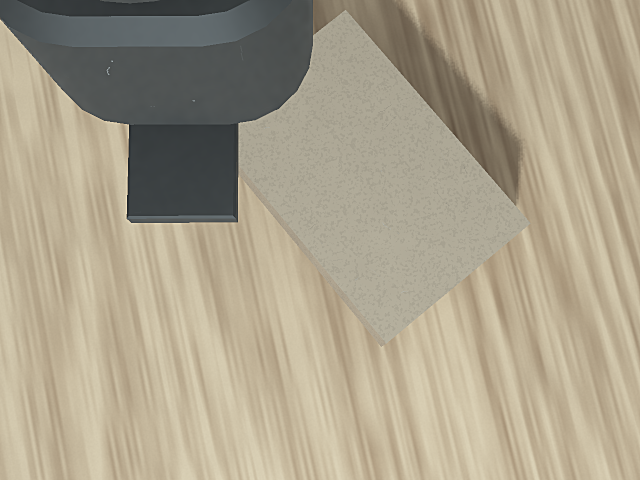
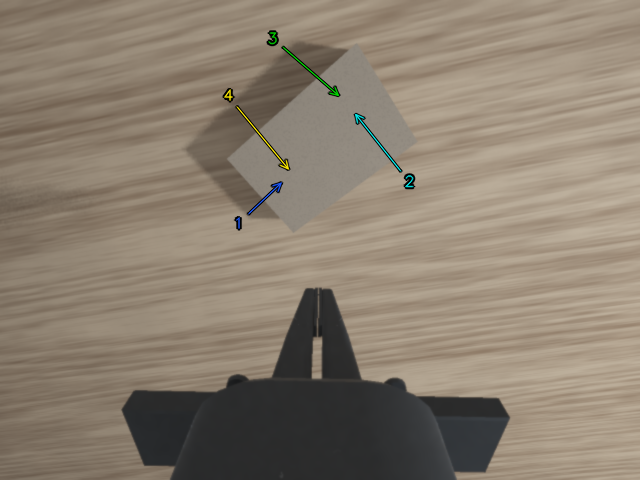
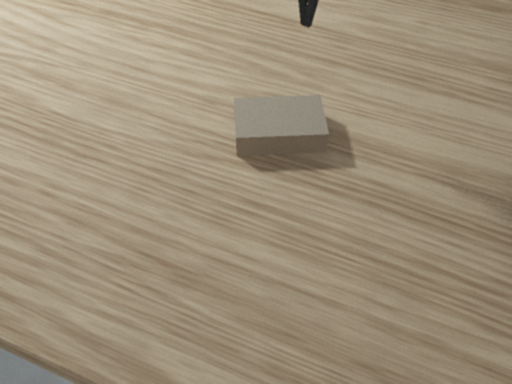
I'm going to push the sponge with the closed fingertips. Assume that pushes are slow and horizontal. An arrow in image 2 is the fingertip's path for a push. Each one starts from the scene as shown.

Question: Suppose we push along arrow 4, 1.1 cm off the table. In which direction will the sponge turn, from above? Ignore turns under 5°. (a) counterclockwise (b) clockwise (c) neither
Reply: a

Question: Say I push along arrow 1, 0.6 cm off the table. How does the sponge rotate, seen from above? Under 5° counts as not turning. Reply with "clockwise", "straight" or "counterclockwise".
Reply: straight

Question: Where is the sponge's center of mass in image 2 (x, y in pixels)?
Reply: [321, 147]
